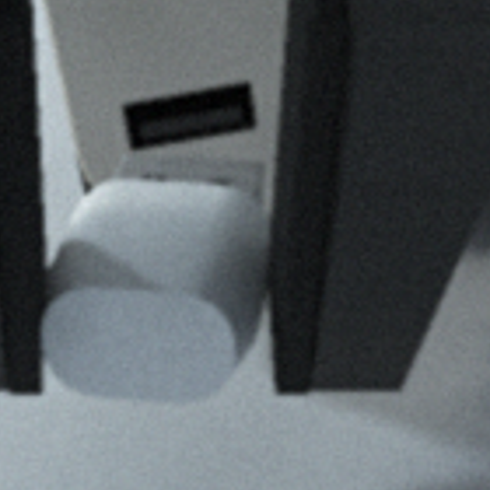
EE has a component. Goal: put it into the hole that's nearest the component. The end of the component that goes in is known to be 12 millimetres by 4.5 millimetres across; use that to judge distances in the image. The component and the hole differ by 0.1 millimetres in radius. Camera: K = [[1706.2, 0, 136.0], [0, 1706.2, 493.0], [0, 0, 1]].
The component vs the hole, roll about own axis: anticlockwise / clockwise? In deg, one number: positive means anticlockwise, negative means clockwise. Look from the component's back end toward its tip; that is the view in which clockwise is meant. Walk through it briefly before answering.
Across its tip, its midline runs from (124, 177) to (264, 185)
Matched to the hole, that would run from (125, 189) to (263, 173)
So it's rolled about 11° clockwise
Answer: -11
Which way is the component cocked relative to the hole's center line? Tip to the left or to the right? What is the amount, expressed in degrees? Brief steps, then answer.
Tip at (193, 181)
30 mm back along its center line: (137, 345)
If it were straight, that would be at (206, 334)
The difference has a component of 69.3 px to the left
At about 14.28 px/mm, that's 69.3 / 14.28 = 4.9 mm
Its back end leans asin(4.9 / 30) = 9° that way, so its tip points to the right
Answer: 9° right
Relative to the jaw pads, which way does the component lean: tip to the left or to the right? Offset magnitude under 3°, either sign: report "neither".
right
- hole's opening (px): (189, 116)
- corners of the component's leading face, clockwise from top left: (124, 152), (265, 160), (263, 210), (124, 201)
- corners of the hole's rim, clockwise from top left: (120, 104), (250, 80), (258, 129), (130, 152)
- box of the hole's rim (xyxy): [120, 80, 258, 152]
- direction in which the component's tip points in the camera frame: [0.16, -0.54, 0.83]
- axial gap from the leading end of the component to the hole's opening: 17.2 mm
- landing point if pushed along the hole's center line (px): (188, 116)
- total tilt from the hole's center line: 9°
